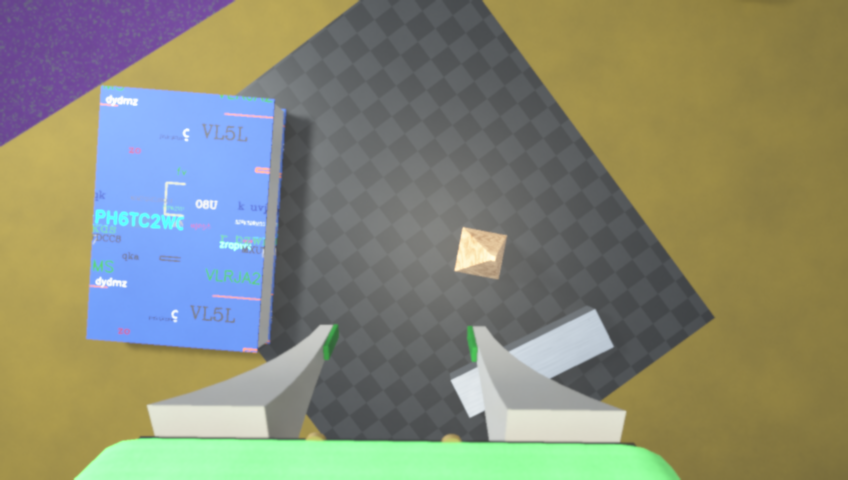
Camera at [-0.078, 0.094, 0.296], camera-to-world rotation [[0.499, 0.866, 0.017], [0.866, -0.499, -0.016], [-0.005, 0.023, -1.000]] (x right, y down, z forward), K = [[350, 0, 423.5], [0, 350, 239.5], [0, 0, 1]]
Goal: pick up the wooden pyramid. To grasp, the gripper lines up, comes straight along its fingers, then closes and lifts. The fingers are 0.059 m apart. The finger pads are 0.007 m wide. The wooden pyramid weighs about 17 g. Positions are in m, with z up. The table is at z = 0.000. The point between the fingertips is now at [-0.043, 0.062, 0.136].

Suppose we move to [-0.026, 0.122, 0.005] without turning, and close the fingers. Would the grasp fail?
No.
